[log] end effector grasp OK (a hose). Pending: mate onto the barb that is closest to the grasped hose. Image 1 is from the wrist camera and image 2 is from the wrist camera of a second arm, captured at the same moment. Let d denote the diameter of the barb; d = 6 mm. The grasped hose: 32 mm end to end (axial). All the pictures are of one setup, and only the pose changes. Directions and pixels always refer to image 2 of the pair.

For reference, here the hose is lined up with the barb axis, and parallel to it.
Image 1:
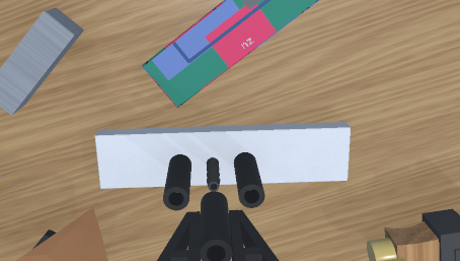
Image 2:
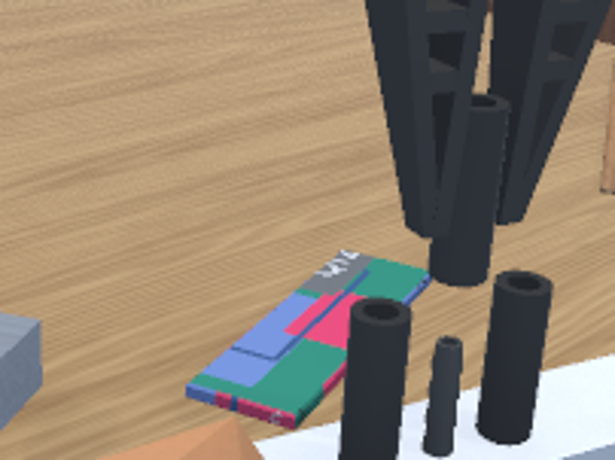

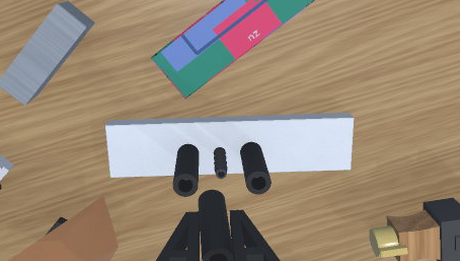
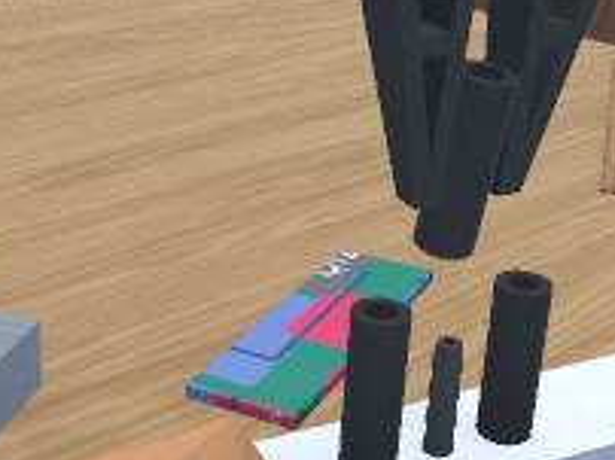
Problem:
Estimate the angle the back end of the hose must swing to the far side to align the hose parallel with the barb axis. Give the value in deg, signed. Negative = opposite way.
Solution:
4.3

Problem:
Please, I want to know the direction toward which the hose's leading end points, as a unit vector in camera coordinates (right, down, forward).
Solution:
[-0.17, 0.87, 0.47]

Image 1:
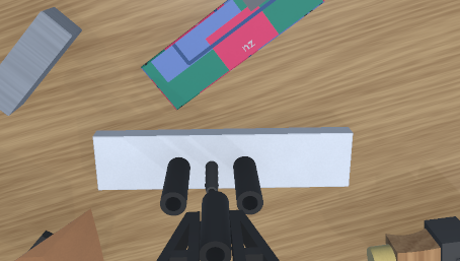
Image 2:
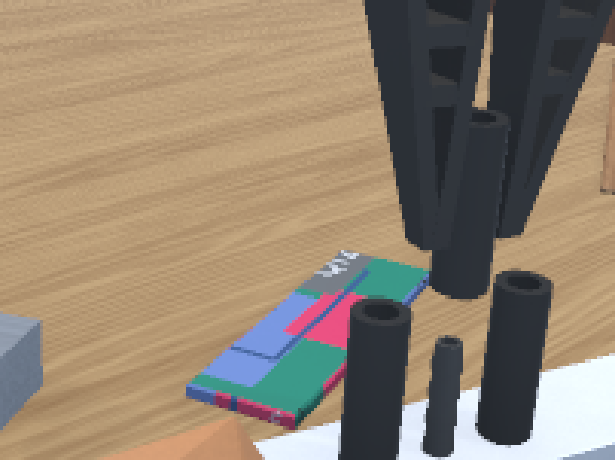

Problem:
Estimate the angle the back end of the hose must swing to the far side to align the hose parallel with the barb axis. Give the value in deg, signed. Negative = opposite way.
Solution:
0.5

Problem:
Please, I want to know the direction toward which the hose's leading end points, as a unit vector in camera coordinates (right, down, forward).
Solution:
[-0.05, 0.92, 0.40]
